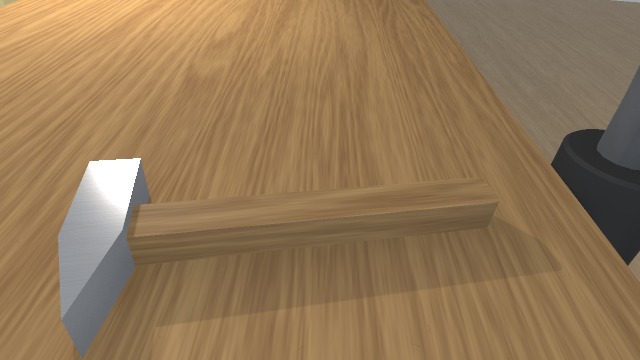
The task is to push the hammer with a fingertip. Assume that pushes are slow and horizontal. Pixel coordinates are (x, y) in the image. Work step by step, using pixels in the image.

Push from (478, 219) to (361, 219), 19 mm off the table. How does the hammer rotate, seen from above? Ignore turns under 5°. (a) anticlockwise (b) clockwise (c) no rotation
Center of mass: (133, 226)
Looking along the push, its line passes 1 mm right of the center of mass.
That leaves almost no lever to turn it.
Answer: c
